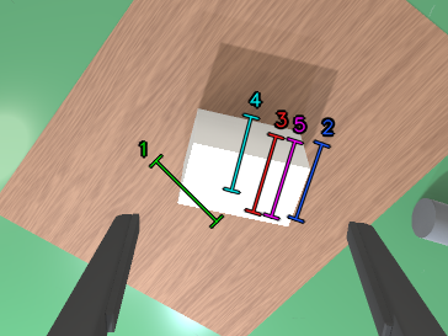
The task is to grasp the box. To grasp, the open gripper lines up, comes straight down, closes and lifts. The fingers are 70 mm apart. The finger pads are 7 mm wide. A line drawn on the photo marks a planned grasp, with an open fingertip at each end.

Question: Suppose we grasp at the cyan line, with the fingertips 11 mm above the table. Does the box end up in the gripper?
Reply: Yes
